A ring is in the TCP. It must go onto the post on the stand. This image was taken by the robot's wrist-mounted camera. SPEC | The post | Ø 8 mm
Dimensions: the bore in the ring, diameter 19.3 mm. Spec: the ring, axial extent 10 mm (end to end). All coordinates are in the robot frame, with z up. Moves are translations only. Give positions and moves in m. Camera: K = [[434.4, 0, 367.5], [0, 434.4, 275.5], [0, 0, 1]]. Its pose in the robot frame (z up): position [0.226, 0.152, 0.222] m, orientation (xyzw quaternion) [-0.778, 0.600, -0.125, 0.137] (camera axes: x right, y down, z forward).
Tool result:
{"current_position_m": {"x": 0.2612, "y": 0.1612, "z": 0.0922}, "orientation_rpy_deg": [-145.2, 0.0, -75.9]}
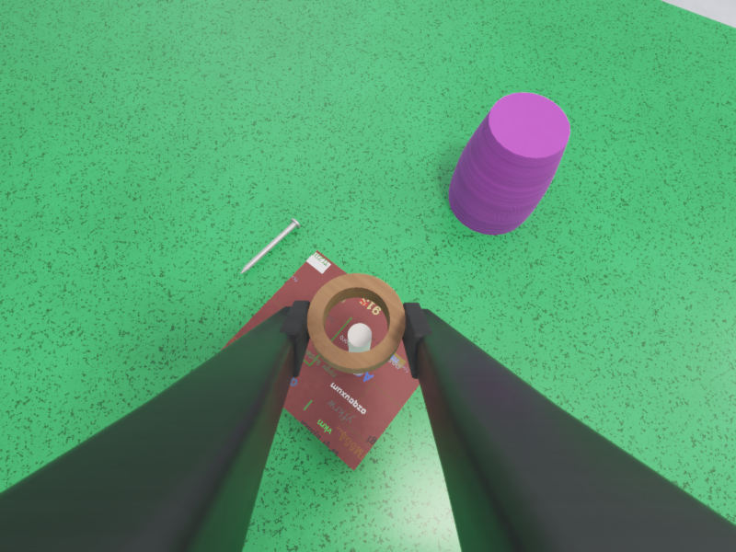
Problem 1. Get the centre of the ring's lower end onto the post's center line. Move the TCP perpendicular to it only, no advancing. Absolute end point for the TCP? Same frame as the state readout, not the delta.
{"x": 0.2619, "y": 0.1601, "z": 0.0922}
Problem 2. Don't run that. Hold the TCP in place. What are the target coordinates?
{"x": 0.2612, "y": 0.1612, "z": 0.0922}
